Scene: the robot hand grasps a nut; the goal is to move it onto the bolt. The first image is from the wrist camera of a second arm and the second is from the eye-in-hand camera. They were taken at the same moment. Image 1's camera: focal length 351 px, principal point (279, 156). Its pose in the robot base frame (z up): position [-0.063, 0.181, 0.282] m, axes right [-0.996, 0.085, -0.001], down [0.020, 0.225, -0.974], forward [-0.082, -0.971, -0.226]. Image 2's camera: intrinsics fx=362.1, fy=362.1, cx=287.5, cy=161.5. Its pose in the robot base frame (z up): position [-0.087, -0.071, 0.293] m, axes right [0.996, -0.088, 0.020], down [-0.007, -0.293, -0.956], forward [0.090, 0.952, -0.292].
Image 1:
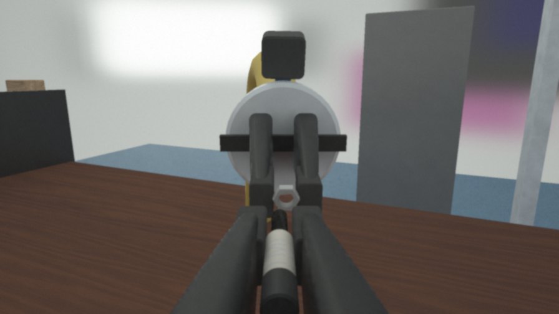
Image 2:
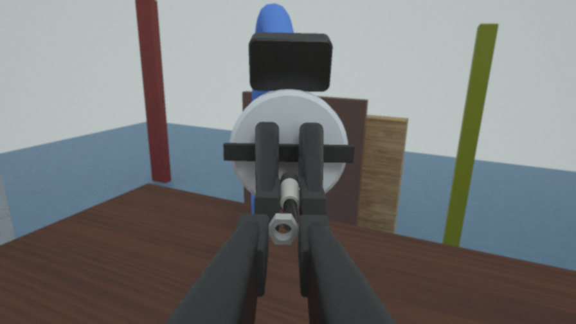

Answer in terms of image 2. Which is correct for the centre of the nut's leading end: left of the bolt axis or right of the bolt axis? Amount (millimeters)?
3 mm left
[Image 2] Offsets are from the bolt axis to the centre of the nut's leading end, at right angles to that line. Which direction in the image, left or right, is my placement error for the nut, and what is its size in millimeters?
Left, 3 mm
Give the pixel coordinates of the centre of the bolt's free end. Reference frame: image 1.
(279, 215)
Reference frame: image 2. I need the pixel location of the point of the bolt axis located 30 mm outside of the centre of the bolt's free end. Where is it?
(291, 267)
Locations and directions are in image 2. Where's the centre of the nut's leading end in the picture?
(283, 225)
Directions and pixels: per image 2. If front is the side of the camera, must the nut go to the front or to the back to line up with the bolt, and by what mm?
To the back, 3 mm.
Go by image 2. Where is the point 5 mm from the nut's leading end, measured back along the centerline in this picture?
(283, 232)
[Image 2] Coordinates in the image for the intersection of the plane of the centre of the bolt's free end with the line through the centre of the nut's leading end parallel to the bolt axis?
(283, 216)
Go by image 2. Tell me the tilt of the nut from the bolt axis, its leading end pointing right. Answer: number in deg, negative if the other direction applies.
1
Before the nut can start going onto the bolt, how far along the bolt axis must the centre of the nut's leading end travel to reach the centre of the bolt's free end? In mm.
8 mm
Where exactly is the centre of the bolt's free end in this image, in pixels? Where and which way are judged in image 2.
(290, 224)
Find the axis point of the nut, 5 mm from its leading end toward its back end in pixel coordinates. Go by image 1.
(286, 195)
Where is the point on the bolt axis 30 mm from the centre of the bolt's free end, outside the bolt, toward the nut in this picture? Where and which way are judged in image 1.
(279, 189)
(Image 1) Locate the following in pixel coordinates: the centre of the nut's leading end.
(286, 200)
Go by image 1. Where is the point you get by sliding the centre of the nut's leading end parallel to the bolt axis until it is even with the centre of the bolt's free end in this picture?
(286, 207)
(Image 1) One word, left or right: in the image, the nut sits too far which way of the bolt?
right
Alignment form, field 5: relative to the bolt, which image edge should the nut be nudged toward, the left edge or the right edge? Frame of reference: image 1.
Left edge
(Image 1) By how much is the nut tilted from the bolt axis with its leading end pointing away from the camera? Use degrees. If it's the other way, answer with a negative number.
-1
